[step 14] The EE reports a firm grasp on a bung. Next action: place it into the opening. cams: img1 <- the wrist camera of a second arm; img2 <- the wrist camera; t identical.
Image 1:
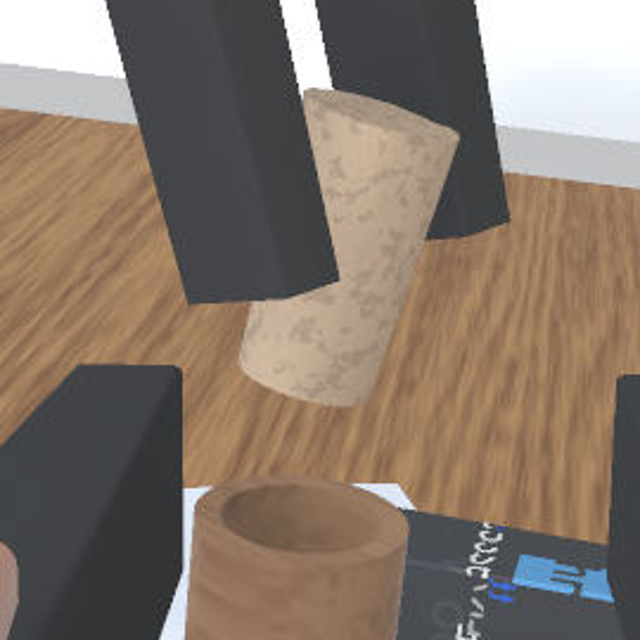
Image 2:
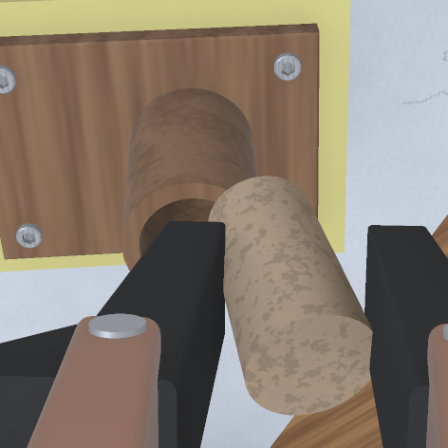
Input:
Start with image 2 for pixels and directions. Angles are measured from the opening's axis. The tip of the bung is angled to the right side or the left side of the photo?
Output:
It is angled to the left side.

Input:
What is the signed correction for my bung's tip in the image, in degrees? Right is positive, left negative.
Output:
9°

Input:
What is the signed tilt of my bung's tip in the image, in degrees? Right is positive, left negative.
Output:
-9°

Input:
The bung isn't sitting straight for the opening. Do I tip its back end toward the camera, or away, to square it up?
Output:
Toward

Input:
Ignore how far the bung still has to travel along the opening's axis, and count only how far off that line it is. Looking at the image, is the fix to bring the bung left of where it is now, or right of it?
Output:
The fix is to bring it left.

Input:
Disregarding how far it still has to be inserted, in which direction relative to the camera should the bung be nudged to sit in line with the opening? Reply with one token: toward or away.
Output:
away
